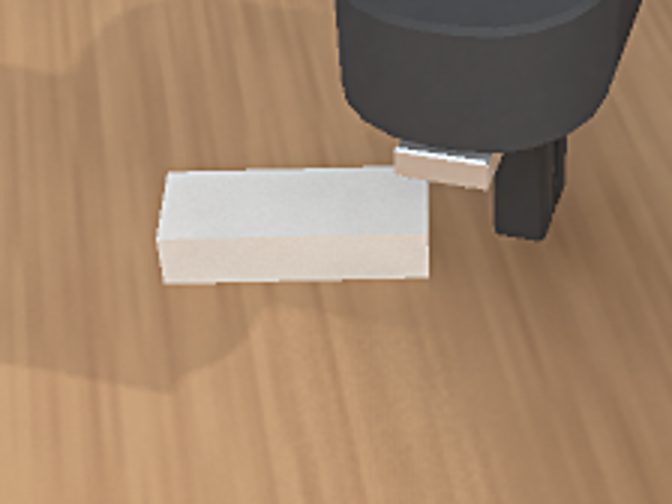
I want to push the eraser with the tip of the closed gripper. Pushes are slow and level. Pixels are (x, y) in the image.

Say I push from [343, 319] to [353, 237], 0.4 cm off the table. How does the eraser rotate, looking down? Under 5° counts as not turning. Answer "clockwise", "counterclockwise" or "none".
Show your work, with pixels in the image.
In the image, it goes mostly up.
The center of mass is at [297, 224]. Projected to the push's height, it's at [297, 231].
The push's line passes right of the center of mass.
Pushing up, right of the center of mass, turns it counterclockwise.
Answer: counterclockwise
